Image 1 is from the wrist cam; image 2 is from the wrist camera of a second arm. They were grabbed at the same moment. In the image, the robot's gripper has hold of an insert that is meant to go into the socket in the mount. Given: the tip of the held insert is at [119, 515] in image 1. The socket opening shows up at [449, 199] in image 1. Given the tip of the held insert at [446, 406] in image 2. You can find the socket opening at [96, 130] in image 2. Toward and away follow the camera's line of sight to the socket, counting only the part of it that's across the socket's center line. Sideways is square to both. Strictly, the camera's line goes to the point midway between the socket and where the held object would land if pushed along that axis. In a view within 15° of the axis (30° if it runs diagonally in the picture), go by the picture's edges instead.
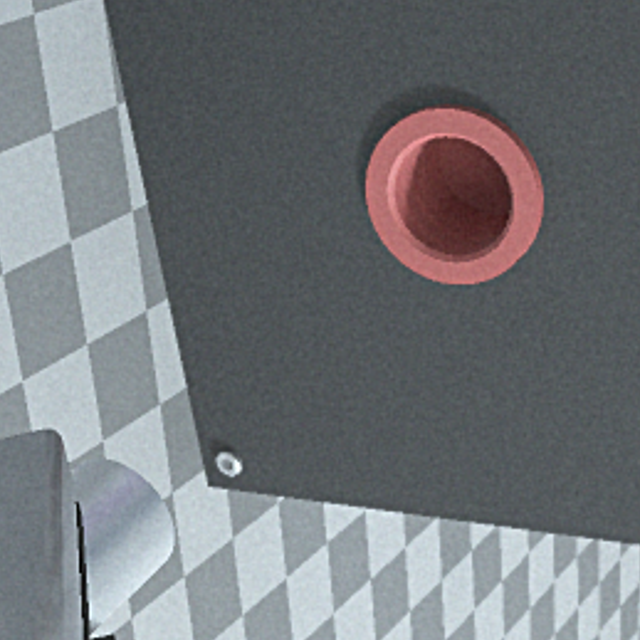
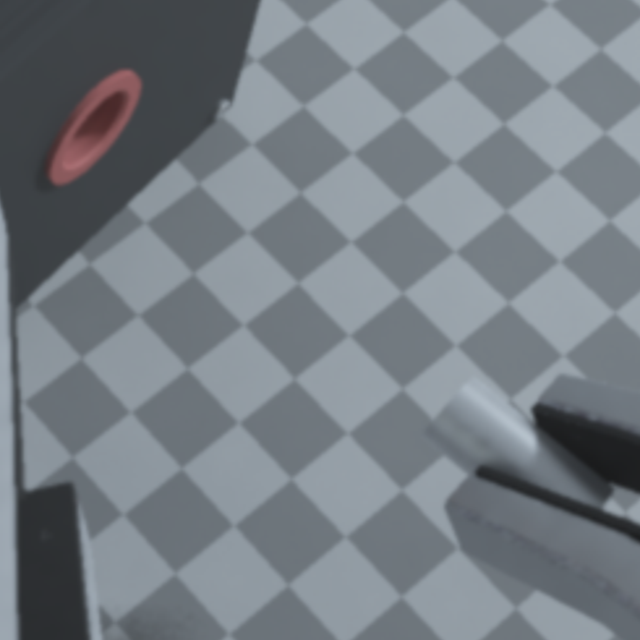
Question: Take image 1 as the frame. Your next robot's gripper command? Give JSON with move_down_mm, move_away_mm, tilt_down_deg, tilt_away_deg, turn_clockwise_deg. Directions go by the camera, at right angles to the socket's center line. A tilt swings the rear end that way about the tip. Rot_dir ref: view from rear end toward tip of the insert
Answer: {"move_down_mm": -0.9, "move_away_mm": 0.1, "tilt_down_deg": 0, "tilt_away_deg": 0, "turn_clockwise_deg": 0}
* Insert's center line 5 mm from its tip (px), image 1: [89, 542]
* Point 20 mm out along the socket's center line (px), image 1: [375, 267]
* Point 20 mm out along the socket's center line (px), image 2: [183, 201]
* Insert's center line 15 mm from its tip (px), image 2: [523, 468]
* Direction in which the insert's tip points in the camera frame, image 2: [-0.72, -0.65, 0.26]
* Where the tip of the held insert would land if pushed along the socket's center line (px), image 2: [98, 126]
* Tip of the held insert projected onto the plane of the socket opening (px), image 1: [454, 204]
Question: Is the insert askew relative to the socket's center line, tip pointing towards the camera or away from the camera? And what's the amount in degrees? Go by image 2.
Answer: 0°
